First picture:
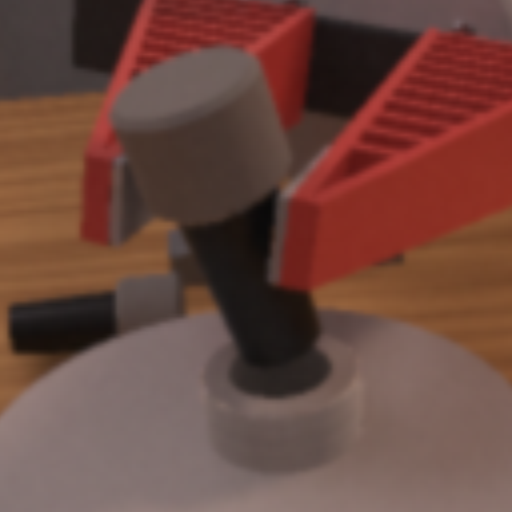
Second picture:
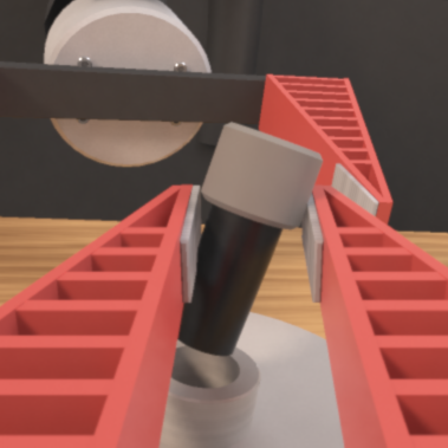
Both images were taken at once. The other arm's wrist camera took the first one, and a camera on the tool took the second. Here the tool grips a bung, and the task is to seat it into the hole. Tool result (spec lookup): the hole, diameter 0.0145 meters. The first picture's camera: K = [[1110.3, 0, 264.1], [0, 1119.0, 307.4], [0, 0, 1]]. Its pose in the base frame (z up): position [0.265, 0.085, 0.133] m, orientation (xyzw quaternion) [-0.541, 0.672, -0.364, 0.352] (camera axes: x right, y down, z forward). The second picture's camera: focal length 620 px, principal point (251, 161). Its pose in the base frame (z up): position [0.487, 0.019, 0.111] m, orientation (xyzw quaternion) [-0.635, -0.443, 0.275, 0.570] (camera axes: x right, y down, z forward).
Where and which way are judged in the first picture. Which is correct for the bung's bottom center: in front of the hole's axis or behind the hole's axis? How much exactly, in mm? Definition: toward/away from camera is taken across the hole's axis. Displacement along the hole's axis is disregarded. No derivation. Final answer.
In front, 0.2 mm

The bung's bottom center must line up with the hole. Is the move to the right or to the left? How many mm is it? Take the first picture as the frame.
Left, 0.3 mm

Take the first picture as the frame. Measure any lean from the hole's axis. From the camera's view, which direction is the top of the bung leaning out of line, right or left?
Left

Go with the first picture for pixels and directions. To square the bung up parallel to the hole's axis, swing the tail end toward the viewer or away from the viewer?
Away

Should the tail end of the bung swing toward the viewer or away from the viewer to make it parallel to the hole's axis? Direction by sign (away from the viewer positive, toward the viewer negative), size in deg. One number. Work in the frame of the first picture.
5.3
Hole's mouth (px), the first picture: (279, 369)
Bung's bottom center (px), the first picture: (279, 338)
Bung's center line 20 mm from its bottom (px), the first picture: (233, 217)
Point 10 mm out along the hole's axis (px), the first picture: (274, 306)
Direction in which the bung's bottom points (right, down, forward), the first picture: [0.30, 0.78, 0.55]
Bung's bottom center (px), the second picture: (202, 340)
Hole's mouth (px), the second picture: (201, 365)
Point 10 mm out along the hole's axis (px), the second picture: (208, 315)
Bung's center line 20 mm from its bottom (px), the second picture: (239, 238)
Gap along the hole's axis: 4.9 mm
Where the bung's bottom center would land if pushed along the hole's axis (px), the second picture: (199, 365)
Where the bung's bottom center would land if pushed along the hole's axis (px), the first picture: (282, 369)
